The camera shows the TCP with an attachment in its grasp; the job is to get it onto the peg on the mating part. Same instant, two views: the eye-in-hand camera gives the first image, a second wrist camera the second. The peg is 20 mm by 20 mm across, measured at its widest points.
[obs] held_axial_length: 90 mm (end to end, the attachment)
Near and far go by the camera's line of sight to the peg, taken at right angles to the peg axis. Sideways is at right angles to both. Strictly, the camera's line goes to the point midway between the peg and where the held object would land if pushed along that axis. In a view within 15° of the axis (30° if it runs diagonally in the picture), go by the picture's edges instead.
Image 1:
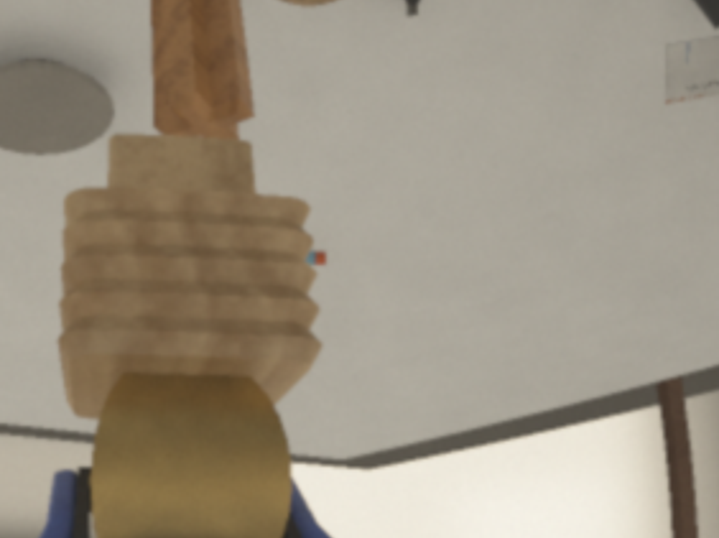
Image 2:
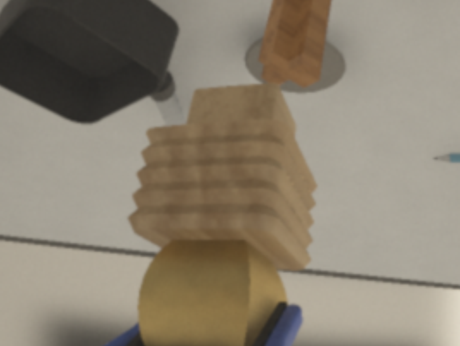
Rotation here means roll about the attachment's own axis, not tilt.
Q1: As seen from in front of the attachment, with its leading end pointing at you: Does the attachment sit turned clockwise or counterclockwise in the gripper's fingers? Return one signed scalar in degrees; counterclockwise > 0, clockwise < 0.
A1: 0
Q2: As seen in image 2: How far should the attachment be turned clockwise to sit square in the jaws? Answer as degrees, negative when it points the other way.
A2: 0
